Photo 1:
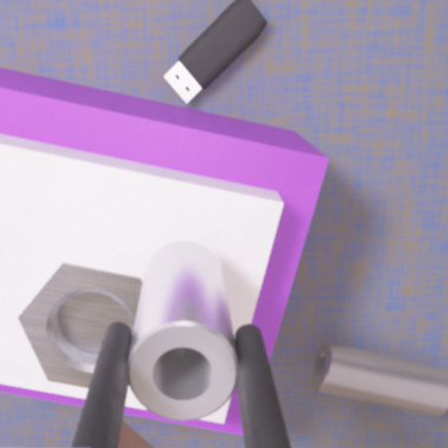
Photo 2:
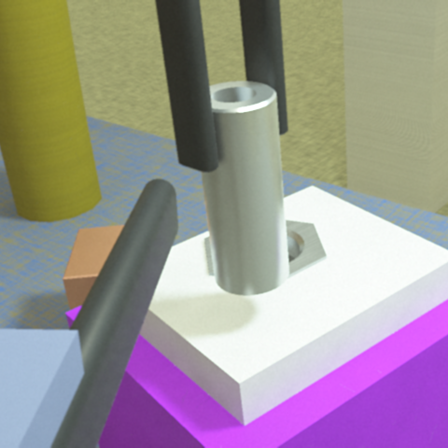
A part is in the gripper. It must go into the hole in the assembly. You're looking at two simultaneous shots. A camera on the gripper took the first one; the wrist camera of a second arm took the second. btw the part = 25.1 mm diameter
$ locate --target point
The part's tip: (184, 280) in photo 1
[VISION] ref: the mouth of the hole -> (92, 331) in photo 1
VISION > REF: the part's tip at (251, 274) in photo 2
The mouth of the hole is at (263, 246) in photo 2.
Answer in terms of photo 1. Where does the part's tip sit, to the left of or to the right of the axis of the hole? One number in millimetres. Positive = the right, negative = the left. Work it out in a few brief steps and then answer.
Leading end at (184, 280), hole at (92, 331)
Gap along the axis ≈ 13.3 mm
Pushed straight in, it lands at (184, 267)
Its miss has a component of 77.8 px to the right
Scale that way ≈ 2.96 px/mm
Offset = 77.8 / 2.96 = 26.3 mm
=> 26.3
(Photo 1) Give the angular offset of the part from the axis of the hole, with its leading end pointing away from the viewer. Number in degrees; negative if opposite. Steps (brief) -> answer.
If it were straight, the part would be seen about 19° from end-on
It's seen about 19° from end-on
Its rear end leans 19 - 19 = 0°
=> 0
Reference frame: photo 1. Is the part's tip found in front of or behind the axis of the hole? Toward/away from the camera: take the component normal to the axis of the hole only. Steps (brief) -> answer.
Photo 1: leading end at (184, 280), hole at (92, 331)
Photo 2: leading end at (251, 274), hole at (263, 246)
Let g be the gap along the axis, d the offset away from photo 1's camera, and s the offset to the right in photo 1
s ≈ 26.3 mm
In photo 1 it looks -24.4 mm out along the axis: 0.42 g + 0.9 d - 0.13 s = -24.4
In photo 2 it looks -8.9 mm out along the axis: 0.86 g + 0.42 d - 0.29 s = -8.9
Solving: g = 12.8 mm, d = -29.3 mm
=> In front
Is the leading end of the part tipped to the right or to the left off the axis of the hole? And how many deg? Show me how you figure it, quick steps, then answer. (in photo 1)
Leading end at (184, 280)
50 mm back along its center line: (183, 348)
If it were straight, that would be at (183, 348)
The difference has a component of 0.0 px to the left
At about 4.12 px/mm, that's 0.0 / 4.12 = 0.0 mm
Its rear end leans asin(0.0 / 50) = 0° that way
=> 0 degrees
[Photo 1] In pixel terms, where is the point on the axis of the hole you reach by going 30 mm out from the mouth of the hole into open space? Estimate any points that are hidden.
(78, 371)
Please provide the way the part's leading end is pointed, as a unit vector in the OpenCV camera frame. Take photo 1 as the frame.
[0.01, -0.44, 0.90]
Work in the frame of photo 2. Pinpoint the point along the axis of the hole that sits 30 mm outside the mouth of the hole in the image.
(257, 177)
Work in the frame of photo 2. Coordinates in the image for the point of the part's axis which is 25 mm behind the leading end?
(245, 209)
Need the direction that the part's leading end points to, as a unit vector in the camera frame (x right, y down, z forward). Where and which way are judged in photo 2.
[0.05, 0.87, 0.49]
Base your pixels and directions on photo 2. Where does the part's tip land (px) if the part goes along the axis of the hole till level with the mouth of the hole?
(255, 306)
